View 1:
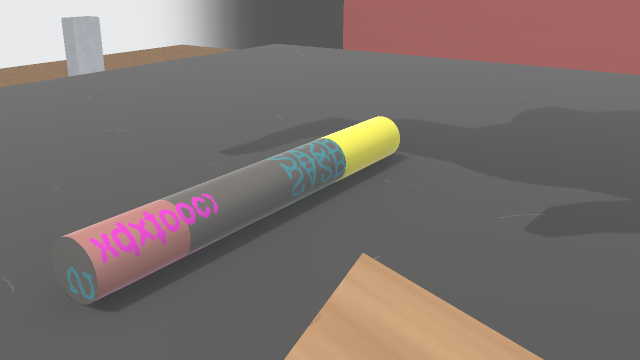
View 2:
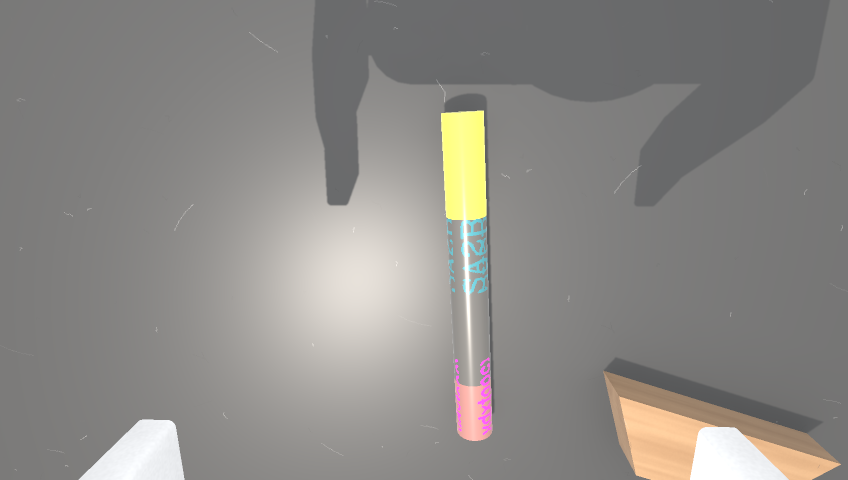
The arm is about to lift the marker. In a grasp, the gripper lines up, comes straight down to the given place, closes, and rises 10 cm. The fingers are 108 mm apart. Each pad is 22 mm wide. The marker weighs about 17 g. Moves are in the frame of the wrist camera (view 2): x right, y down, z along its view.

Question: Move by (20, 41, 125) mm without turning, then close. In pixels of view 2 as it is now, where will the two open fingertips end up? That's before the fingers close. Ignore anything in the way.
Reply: (355, 429) and (587, 432)

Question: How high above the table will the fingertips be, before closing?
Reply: 4 mm

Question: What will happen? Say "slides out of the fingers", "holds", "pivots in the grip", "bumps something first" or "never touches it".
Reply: holds

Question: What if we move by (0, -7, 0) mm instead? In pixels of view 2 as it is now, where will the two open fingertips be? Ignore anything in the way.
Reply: (182, 430) and (691, 437)
